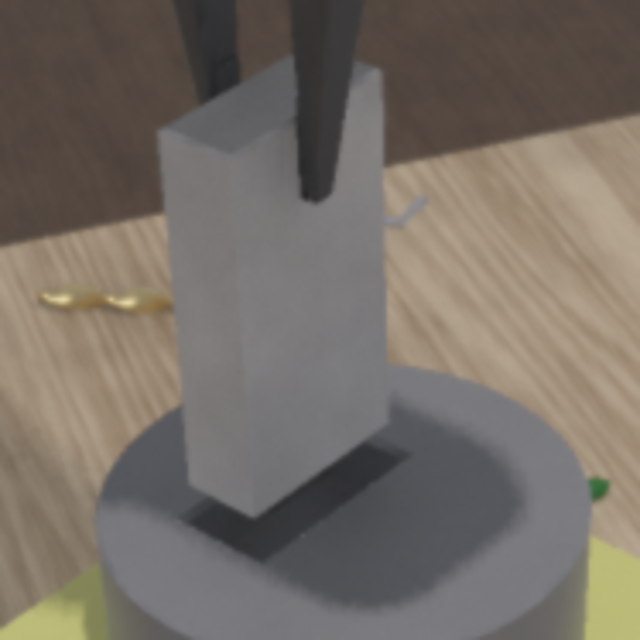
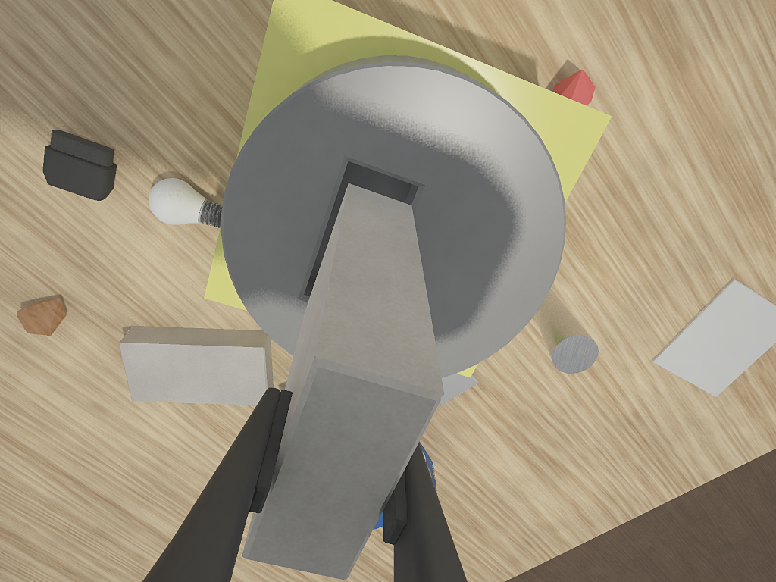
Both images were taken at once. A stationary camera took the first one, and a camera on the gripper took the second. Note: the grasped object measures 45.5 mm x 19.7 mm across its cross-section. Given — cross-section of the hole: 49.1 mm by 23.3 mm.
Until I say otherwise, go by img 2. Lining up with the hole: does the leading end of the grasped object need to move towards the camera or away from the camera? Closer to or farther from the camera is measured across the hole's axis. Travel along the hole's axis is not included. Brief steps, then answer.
Img 2: leading end at (355, 260), hole at (358, 245)
Img 1: leading end at (290, 456), hole at (296, 486)
Let g be the gap along the axis, d the offset away from img 2's camera, and s the offset to the right in img 2
s ≈ -0.3 mm
In img 2 it looks 4.7 mm out along the axis: 0.38 g + 0.92 d = 4.7
In img 1 it looks 6.7 mm out along the axis: 0.8 g - 0.52 d - 0.3 s = 6.7
Solving: g = 9.1 mm, d = 1.3 mm
So: towards
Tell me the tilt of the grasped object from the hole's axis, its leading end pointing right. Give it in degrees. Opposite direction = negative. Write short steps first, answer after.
Leading end at (355, 260)
50 mm back along its center line: (346, 350)
If it were straight, that would be at (346, 349)
The difference has a component of 0.1 px right
At about 4.42 px/mm, that's 0.1 / 4.42 = 0.0 mm
Its rear end leans asin(0.0 / 50) = 0° that way
So: 0
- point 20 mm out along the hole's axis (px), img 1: (292, 414)
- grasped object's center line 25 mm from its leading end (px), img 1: (285, 363)
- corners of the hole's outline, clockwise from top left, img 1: (185, 518), (328, 418), (404, 455), (261, 558)
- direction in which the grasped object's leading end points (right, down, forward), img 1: [0.06, 0.73, 0.69]
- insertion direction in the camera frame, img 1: [0.06, 0.73, 0.68]
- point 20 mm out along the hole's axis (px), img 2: (355, 271)
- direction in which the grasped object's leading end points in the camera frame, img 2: [-0.01, -0.46, 0.89]
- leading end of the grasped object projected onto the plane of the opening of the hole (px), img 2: (356, 248)
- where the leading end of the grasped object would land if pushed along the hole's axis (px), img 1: (292, 489)
